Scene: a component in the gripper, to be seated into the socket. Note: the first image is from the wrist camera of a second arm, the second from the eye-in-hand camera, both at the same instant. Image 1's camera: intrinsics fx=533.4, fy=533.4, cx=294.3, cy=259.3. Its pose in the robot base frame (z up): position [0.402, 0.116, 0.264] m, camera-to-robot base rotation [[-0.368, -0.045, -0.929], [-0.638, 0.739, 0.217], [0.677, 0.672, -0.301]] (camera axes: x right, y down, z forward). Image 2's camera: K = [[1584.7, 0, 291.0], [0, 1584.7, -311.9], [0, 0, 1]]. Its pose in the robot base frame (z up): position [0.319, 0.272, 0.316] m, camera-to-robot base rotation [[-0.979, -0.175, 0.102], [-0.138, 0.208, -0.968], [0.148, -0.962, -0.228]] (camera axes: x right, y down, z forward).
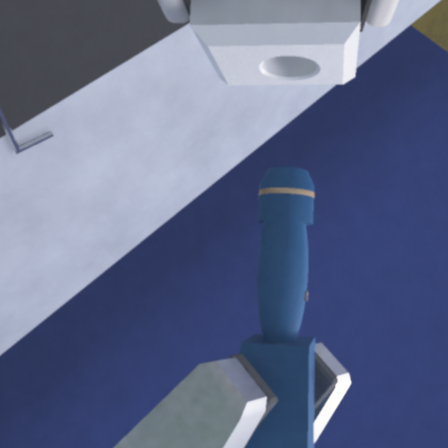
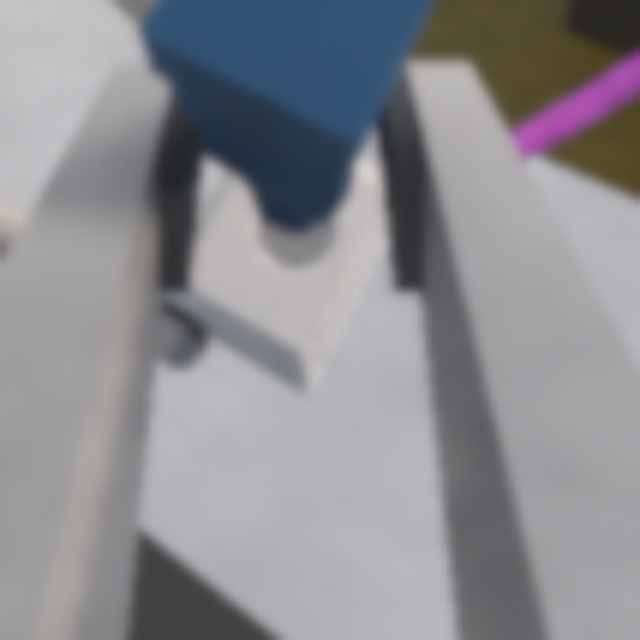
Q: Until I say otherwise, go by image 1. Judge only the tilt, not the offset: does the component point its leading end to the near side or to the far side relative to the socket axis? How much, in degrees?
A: near side, 0.9 degrees

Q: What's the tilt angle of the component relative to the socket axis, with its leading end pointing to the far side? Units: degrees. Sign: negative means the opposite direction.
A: -0.9

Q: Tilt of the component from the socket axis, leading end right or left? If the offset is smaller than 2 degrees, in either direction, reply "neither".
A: neither
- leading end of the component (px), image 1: (287, 171)
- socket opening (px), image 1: (289, 68)
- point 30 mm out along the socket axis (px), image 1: (286, 258)
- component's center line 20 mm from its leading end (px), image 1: (282, 299)
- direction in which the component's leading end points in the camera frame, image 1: [0.04, -1.00, 0.03]
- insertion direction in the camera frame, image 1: [0.02, -1.00, 0.04]
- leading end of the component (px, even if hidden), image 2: (293, 195)
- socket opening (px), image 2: (295, 226)
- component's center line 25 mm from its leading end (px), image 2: (293, 143)
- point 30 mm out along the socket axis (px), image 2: (295, 164)
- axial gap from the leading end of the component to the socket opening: 16 mm
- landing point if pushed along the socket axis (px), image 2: (294, 226)
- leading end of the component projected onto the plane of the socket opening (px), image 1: (289, 68)
